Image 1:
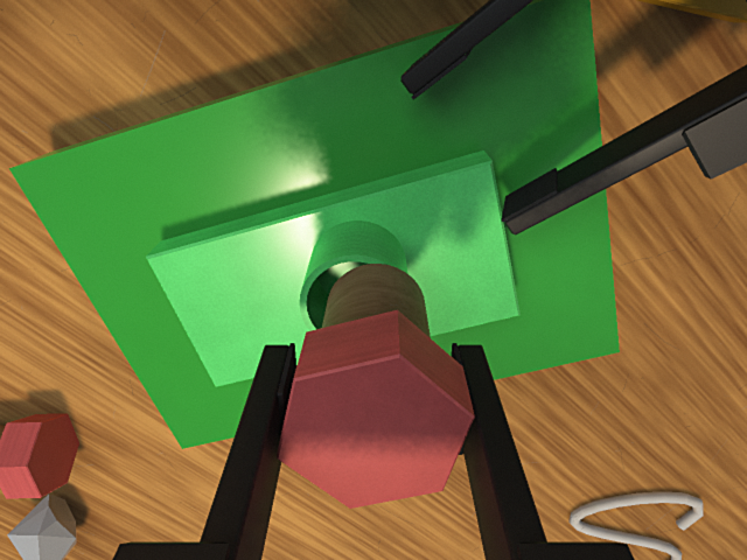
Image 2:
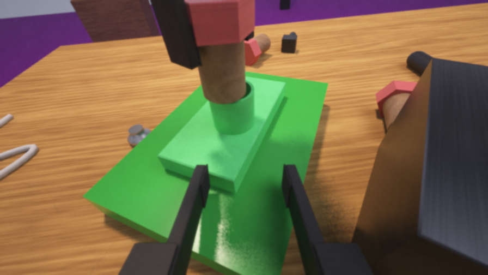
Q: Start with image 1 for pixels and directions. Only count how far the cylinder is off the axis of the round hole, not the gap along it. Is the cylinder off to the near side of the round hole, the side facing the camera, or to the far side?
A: near
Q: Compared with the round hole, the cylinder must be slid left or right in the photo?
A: Left
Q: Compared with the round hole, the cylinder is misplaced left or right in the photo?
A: Right
